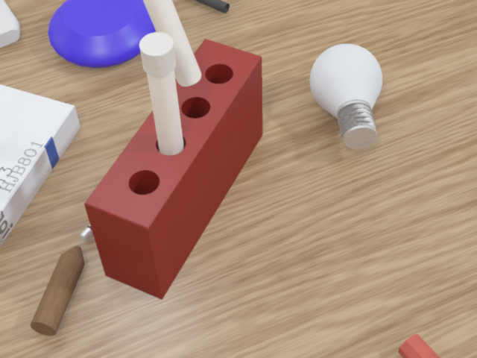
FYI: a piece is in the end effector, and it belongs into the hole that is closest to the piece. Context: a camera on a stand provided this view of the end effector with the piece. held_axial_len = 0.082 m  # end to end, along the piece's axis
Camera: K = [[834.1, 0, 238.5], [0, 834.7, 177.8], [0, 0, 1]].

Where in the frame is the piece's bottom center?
[190, 80]

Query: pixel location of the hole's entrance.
[195, 107]

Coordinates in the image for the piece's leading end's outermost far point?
[190, 74]

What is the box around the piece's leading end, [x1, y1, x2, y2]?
[179, 73, 200, 86]

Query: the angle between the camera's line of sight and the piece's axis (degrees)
63 deg

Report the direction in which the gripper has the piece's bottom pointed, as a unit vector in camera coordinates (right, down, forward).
[0.31, 0.76, 0.57]

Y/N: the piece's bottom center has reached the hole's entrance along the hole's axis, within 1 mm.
no

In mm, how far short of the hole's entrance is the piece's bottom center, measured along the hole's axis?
15.4 mm

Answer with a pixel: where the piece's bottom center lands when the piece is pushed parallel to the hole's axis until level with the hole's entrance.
[193, 111]

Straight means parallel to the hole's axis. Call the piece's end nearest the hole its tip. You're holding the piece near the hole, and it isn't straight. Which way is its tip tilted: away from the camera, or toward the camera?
toward

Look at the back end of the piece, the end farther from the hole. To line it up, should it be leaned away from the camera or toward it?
Toward it

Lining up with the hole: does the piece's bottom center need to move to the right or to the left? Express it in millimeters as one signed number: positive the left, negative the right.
-0.9

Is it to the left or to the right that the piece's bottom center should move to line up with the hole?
right

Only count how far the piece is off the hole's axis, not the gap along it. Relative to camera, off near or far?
Near

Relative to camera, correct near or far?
Far

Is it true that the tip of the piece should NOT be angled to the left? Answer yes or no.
no

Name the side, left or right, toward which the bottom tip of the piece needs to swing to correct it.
left

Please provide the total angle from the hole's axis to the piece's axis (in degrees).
22 deg
